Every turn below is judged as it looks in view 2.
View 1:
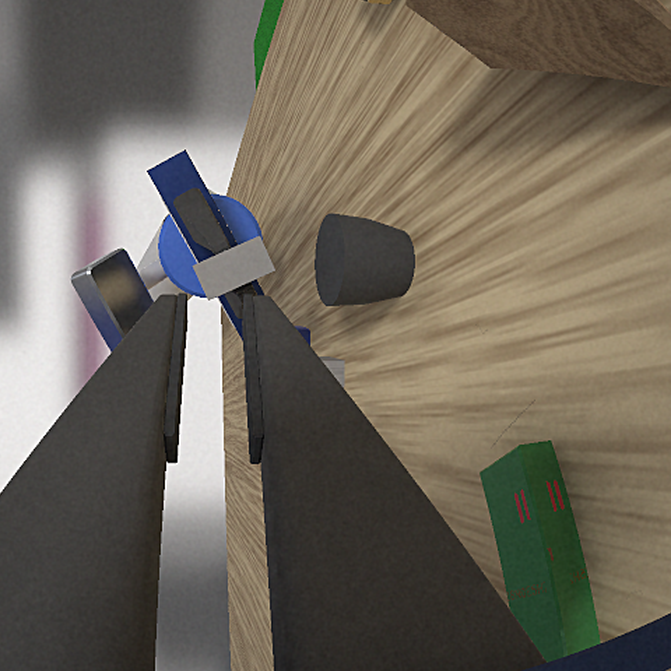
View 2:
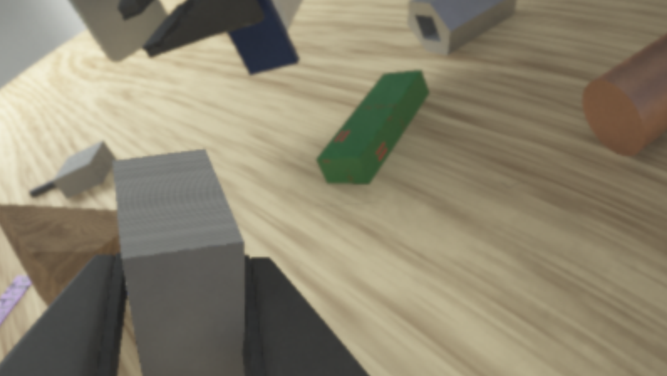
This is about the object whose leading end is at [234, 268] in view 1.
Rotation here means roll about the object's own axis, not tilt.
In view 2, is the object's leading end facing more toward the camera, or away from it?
Away
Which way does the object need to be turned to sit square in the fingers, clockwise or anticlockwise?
Clockwise
